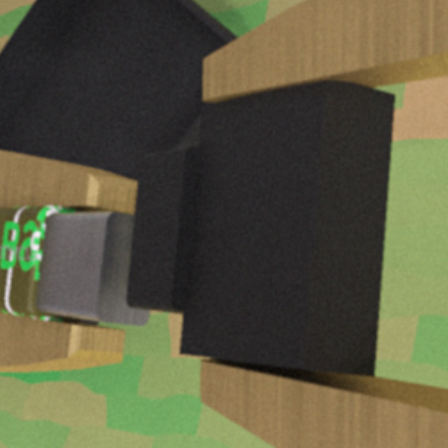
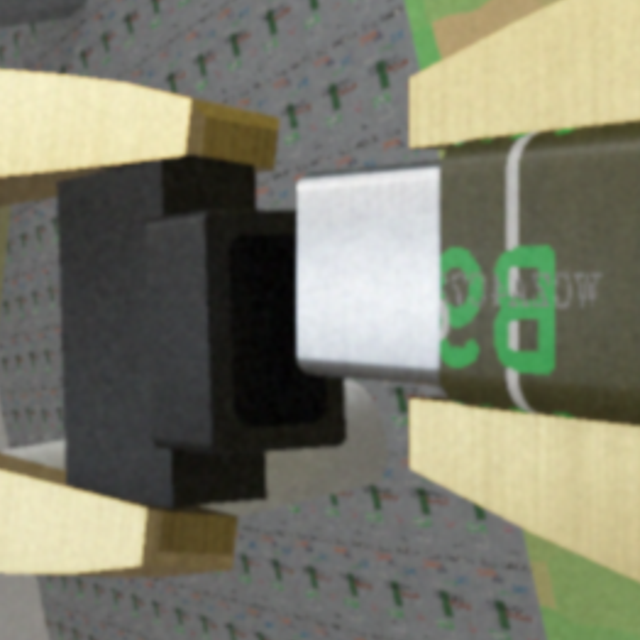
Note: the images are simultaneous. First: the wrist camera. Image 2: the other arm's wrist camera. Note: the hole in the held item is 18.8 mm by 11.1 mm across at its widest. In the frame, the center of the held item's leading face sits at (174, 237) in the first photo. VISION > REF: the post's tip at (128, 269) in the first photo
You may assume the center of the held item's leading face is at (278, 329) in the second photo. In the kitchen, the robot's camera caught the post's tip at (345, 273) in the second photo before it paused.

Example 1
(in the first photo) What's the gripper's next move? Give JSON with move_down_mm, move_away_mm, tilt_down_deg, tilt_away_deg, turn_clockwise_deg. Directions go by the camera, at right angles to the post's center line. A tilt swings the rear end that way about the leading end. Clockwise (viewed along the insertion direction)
{"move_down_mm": 5.5, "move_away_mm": -0.6, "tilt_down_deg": 3, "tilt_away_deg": 0, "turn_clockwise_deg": -1}
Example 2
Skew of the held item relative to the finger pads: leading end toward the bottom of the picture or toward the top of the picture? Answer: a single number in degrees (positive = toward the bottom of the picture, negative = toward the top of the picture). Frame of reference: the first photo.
+3
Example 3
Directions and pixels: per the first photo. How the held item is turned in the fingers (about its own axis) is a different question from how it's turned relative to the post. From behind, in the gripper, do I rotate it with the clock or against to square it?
against
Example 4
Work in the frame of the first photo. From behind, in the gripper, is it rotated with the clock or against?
with
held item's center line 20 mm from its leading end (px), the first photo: (263, 232)
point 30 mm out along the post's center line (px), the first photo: (252, 278)
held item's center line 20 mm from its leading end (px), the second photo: (173, 332)
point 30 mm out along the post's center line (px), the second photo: (178, 273)
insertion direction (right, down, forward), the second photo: [0.43, 0.00, -0.91]
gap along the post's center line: 0.0111 m
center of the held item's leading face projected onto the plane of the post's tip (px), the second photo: (347, 333)
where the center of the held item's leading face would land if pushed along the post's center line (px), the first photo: (133, 236)
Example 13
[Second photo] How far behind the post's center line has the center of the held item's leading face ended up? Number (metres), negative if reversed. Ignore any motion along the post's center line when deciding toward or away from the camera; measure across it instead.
+0.0004
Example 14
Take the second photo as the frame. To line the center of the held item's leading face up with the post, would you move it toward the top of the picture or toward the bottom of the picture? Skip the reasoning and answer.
up
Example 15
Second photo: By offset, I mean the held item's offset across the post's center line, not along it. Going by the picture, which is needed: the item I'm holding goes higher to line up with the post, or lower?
higher
